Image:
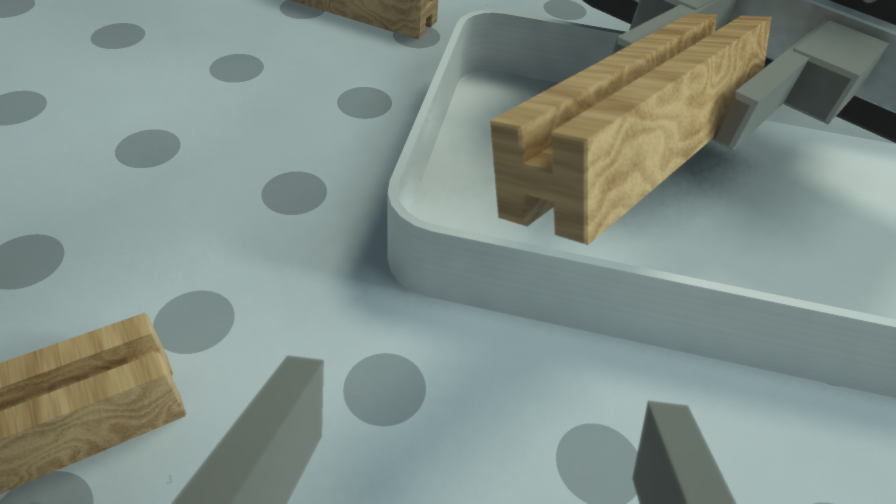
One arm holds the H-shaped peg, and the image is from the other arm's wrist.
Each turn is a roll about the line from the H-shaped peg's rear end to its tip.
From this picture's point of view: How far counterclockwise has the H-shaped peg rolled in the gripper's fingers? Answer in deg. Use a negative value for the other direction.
19
